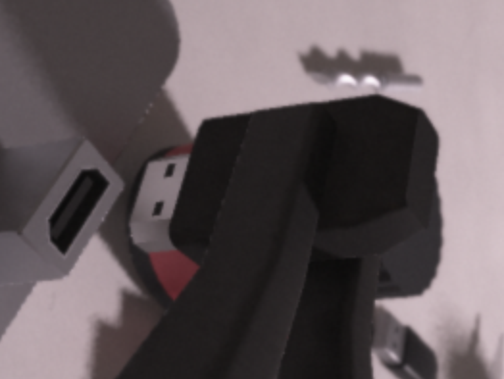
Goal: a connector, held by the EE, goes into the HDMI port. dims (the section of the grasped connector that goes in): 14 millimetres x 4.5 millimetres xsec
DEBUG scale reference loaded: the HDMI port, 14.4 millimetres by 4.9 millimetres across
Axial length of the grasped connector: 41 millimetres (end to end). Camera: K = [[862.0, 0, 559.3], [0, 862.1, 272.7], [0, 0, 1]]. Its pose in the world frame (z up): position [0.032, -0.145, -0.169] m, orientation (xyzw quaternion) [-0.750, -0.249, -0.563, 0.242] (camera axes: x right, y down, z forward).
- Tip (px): (148, 201)
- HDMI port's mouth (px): (76, 206)
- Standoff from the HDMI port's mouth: 10.3 mm
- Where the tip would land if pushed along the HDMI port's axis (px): (87, 208)
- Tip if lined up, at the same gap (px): (139, 198)
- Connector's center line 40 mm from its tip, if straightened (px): (413, 169)
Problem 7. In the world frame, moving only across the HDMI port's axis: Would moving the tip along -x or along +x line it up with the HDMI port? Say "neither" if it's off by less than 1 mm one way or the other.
-x
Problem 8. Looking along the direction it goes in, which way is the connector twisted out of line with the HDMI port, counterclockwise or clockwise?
It's twisted 13.0° counterclockwise out of line.
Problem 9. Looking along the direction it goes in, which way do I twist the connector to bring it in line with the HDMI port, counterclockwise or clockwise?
Twist it 13.0° clockwise.
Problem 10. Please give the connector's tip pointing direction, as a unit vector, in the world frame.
[0.00, 0.00, -1.00]
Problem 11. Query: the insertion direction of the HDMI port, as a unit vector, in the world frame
[0.00, 0.00, -1.00]
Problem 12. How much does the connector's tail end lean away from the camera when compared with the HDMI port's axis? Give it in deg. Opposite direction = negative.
0.0
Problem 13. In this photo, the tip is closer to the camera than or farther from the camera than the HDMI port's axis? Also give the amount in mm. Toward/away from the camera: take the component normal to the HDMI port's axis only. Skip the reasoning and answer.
Farther, 1.8 mm
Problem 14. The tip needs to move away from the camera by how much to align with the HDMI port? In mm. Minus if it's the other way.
-1.8
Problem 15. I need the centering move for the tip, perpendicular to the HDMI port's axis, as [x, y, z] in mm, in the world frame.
[-1.5, -1.0, 0.0]
